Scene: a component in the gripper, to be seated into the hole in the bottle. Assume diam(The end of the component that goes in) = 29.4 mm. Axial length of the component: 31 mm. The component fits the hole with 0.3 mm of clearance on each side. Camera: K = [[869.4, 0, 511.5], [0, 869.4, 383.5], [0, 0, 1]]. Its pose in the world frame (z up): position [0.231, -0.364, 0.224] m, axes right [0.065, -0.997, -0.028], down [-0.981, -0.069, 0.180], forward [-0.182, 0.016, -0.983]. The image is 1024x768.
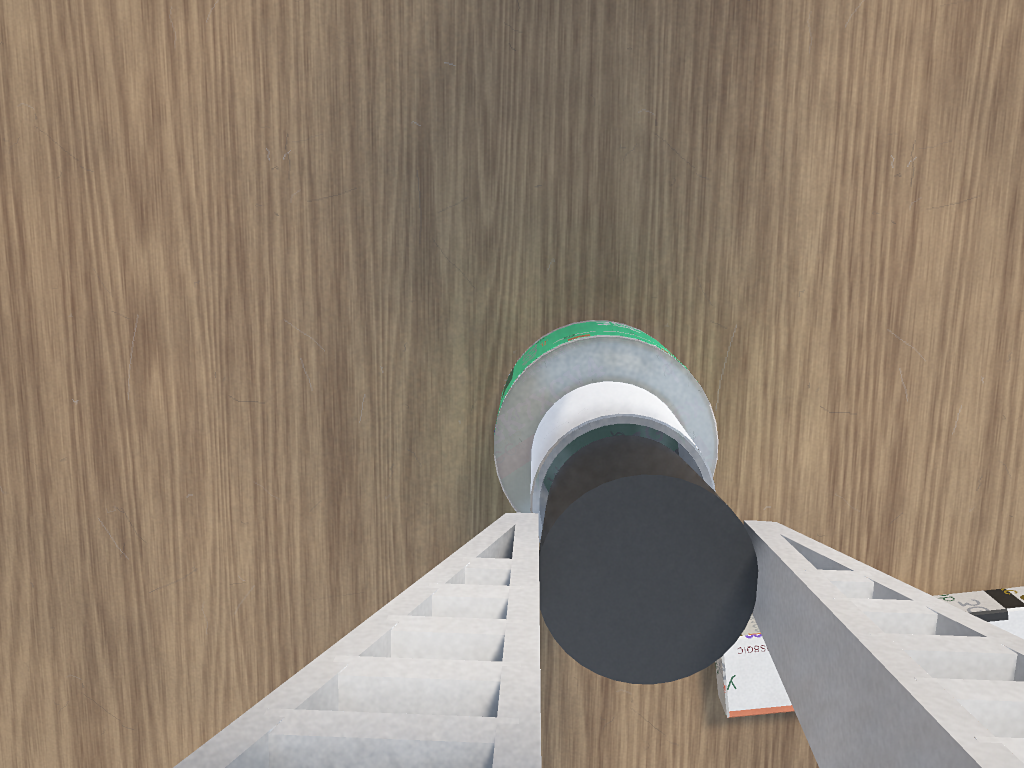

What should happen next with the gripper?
It's lined up and straight, so slide it straight in.

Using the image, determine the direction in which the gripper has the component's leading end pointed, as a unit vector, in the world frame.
[-0.01, 0.00, -1.00]

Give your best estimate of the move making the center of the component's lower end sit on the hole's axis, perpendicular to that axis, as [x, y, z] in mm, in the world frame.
[0.0, -0.1, 0.0]

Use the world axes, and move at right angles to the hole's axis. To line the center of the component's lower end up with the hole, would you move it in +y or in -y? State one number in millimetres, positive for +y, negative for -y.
-0.1

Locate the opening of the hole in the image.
[623, 505]

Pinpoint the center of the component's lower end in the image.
[624, 510]

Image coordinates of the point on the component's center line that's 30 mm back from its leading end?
[645, 578]

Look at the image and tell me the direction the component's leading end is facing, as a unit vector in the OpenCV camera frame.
[0.03, -0.17, 0.98]

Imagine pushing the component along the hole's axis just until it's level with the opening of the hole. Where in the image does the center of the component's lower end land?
[622, 505]

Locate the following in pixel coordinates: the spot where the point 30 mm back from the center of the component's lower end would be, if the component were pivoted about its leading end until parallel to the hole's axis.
[645, 579]
